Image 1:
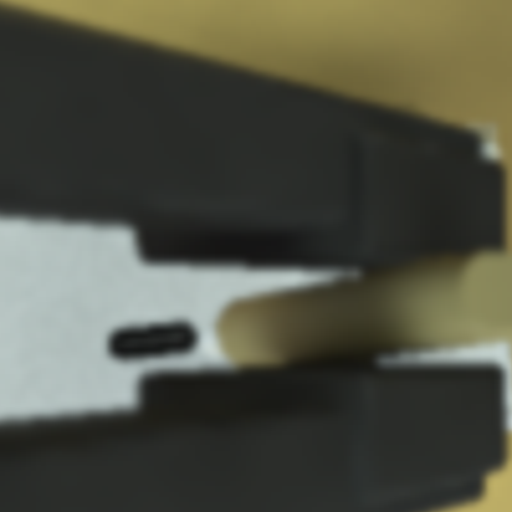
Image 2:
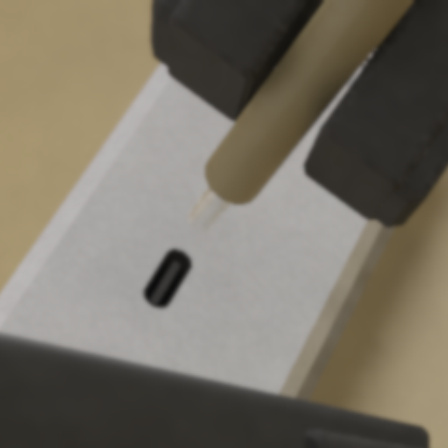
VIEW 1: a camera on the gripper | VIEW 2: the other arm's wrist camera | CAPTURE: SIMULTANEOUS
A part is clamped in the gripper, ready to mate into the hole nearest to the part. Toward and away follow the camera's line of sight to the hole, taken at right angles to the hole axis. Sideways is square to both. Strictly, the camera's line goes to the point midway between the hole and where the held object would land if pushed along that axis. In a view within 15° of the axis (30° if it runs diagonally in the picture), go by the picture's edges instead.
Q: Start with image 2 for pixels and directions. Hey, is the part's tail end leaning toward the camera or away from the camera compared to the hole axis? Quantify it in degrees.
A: 0 degrees
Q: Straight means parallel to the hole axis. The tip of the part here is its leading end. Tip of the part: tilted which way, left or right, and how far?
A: 5° to the left
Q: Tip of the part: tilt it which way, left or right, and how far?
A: 5° to the right
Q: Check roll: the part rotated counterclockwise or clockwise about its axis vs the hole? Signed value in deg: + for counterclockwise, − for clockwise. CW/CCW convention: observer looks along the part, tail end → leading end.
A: -5
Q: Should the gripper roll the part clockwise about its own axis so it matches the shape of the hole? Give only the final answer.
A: no
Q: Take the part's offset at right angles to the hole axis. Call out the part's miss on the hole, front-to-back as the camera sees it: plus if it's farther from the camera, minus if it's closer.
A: -2 mm
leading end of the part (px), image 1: (243, 339)
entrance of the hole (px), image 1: (153, 341)
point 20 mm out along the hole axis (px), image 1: (264, 343)
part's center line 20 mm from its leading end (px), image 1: (373, 317)
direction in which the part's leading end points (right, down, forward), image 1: [-0.52, 0.09, 0.85]
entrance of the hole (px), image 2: (168, 278)
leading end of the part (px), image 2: (212, 205)
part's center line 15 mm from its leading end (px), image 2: (287, 107)
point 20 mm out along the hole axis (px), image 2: (244, 149)
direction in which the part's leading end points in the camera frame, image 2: [-0.49, 0.42, 0.77]
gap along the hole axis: 13 mm
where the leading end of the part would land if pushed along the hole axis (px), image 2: (162, 289)
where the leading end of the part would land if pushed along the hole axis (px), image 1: (170, 338)
